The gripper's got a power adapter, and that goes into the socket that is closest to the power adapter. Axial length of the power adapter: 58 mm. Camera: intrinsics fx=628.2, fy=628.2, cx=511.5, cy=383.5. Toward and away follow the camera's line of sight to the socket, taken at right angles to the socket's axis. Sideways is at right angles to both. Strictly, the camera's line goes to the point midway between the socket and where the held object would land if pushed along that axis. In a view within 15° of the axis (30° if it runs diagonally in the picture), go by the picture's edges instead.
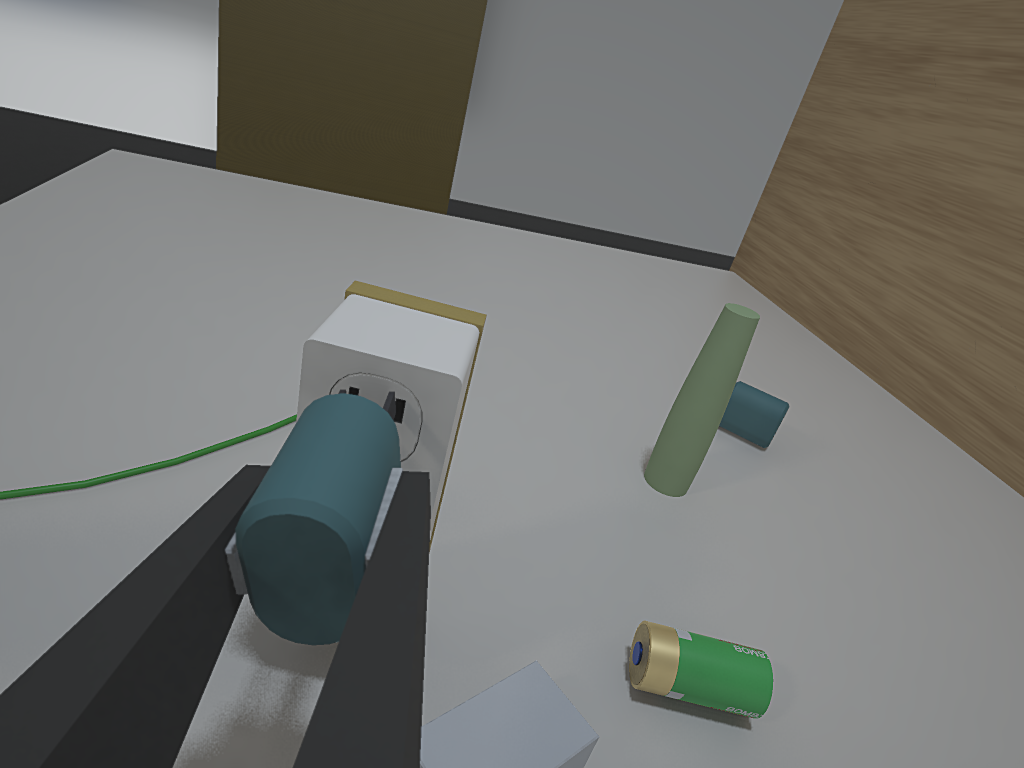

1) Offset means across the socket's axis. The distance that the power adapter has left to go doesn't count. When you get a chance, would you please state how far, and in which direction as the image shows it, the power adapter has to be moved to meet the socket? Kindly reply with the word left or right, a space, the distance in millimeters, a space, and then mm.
right 1 mm
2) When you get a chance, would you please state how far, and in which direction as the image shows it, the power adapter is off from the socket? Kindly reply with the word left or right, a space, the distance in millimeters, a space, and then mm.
left 1 mm
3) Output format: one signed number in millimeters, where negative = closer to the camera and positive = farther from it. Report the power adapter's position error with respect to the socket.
-2
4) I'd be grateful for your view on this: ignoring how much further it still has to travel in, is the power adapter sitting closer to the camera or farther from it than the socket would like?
closer
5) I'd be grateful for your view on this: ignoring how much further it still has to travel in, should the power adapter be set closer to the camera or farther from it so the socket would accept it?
farther
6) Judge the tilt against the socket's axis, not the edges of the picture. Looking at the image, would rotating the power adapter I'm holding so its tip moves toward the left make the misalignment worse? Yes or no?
Yes
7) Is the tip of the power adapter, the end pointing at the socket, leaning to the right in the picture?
No
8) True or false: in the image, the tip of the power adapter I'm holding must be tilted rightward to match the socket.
True
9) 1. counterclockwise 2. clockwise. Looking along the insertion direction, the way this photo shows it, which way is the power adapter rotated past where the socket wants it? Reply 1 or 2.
1
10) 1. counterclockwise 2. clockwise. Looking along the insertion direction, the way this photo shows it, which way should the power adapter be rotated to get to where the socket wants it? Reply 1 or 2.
2
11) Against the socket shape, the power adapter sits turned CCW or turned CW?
CCW
